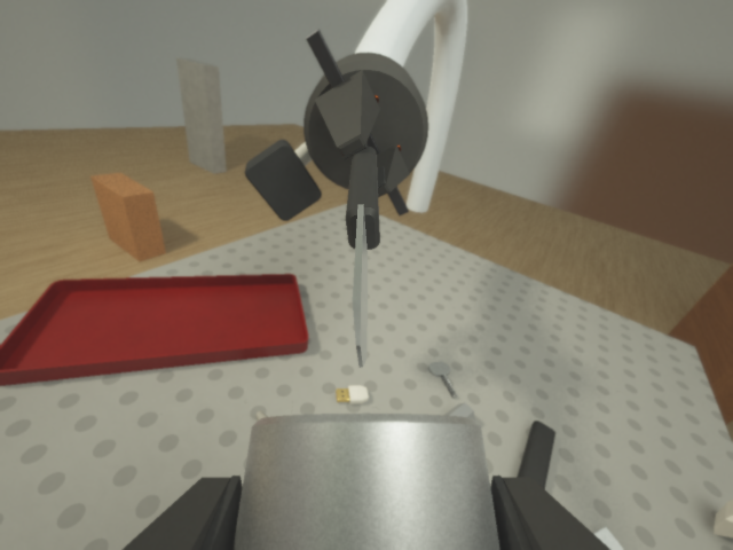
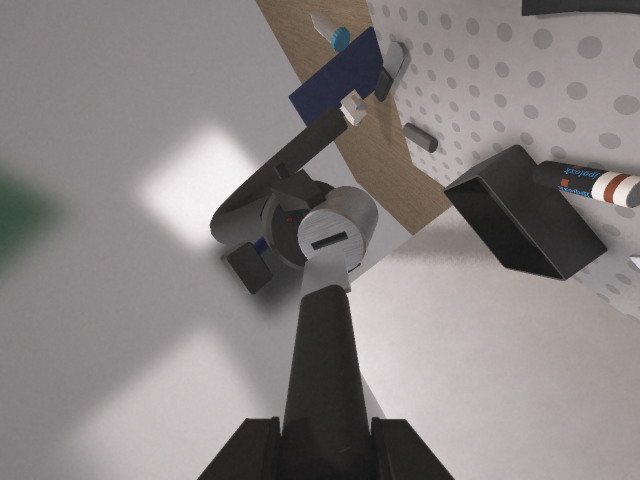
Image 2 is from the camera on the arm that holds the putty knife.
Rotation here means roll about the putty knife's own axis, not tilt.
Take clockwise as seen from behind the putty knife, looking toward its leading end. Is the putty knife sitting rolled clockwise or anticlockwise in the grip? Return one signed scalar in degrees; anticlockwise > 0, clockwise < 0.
24
